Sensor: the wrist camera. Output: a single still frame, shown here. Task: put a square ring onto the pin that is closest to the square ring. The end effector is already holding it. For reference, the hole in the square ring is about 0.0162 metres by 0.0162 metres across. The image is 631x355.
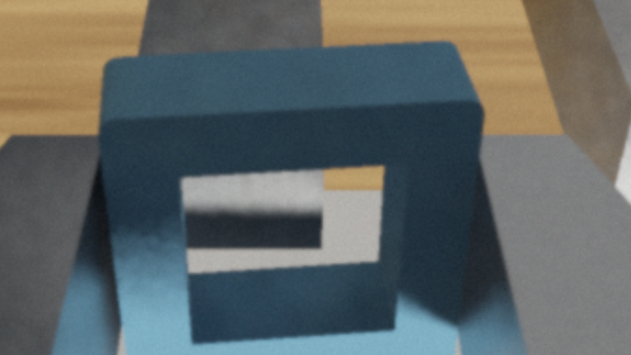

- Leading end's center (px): (283, 190)
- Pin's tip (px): (230, 180)
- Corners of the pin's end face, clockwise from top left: (128, 103), (325, 103), (321, 249), (144, 249)
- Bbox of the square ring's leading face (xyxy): [100, 37, 459, 321]
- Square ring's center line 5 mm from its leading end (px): (289, 229)
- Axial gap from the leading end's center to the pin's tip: 3.4 mm
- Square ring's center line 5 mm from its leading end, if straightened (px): (283, 232)
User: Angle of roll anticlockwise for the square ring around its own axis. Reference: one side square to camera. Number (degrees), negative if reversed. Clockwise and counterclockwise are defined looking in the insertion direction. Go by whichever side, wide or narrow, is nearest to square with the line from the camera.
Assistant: -7
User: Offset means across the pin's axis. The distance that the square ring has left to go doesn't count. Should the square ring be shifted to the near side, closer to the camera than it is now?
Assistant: No
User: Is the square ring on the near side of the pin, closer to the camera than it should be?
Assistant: Yes
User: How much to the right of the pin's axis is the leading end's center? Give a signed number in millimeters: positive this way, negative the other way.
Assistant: 4.4
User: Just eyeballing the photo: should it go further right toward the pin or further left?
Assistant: It should go further left.
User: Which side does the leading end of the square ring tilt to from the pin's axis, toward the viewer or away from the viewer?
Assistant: Away
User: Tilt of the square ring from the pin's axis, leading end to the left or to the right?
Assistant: Left
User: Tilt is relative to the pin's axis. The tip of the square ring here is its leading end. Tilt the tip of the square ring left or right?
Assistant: Right
